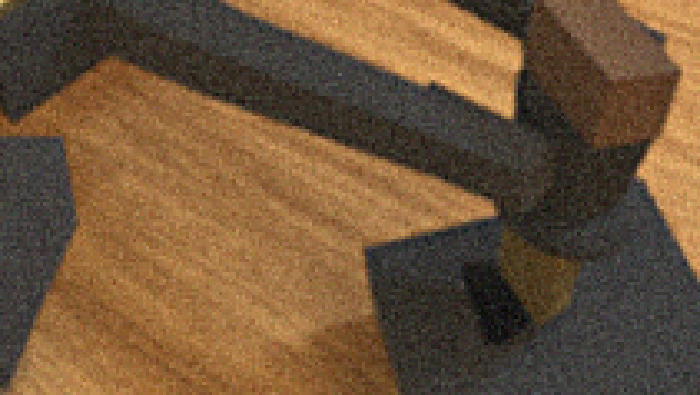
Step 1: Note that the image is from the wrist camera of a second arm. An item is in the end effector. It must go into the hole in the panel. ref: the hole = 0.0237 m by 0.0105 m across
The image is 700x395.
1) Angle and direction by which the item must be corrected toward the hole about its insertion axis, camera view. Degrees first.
9° clockwise
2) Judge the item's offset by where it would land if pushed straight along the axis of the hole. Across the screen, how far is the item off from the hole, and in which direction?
7.6 mm to the right
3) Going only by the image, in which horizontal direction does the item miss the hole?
Rightward
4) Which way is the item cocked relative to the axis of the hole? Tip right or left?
Left
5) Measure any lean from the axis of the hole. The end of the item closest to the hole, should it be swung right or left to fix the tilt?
It should be swung right.
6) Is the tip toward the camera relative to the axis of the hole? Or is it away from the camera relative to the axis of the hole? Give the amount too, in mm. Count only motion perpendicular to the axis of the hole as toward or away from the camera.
Toward, 1.4 mm
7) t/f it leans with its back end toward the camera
false
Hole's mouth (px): [495, 297]
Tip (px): [532, 295]
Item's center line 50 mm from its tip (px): [589, 98]
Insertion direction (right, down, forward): [0.05, 0.74, 0.67]
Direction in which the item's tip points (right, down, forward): [-0.19, 0.80, 0.57]
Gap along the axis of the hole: 1.7 mm
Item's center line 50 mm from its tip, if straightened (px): [524, 114]
